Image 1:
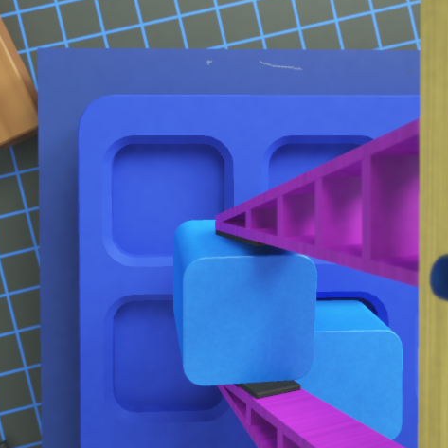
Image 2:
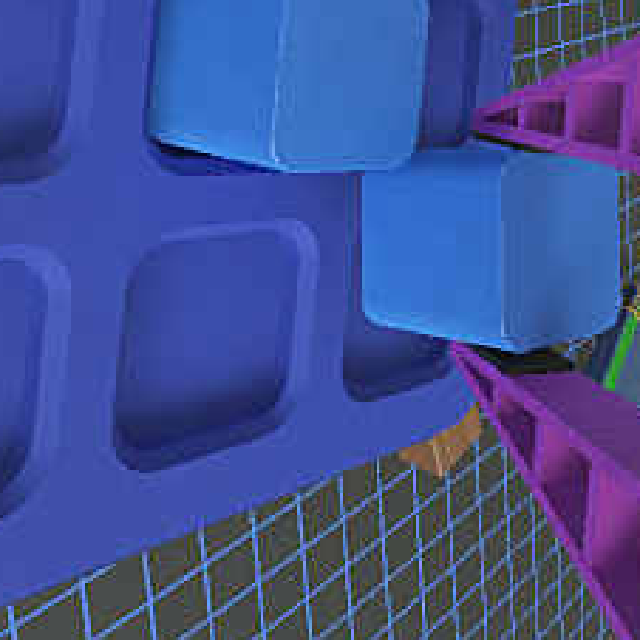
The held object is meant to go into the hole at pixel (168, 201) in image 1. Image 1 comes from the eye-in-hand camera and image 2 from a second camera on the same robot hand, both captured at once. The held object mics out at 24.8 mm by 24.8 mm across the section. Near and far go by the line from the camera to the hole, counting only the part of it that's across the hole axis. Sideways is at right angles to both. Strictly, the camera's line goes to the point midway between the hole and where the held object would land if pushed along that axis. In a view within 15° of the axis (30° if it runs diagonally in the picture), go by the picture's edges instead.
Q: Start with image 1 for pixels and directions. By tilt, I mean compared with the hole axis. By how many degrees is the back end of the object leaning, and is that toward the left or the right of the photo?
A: 5°, toward the right.

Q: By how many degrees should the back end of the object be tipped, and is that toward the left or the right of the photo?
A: 5°, toward the left.

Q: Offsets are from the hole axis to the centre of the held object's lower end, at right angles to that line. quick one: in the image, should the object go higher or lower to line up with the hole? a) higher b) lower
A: a

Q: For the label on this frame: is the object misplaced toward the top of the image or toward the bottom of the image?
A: Bottom

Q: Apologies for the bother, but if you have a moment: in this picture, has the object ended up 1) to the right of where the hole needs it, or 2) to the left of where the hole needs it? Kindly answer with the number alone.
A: 1

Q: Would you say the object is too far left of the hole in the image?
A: No

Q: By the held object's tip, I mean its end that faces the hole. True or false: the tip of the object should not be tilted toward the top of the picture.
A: True

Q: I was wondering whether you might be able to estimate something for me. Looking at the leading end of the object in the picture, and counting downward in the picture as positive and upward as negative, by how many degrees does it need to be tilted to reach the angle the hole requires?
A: +8°
